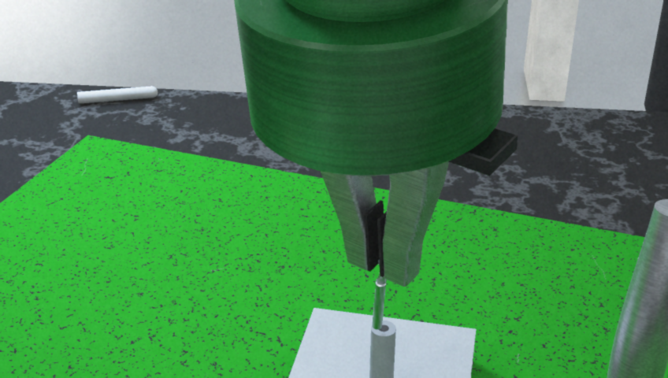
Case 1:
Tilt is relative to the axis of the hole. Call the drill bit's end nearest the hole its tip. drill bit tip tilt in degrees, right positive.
-2

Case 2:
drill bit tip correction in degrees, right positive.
2

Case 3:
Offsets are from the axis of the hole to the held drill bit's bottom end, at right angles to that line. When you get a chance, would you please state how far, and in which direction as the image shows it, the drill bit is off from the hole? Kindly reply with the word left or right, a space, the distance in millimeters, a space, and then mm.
left 2.6 mm

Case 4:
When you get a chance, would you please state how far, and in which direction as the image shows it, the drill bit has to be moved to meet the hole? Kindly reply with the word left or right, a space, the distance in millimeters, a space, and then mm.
right 2.6 mm

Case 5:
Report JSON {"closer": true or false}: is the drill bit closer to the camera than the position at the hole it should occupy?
{"closer": true}

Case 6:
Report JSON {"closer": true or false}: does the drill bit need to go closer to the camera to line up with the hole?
{"closer": false}

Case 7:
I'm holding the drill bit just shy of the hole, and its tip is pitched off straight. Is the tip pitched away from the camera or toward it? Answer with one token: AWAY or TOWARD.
AWAY
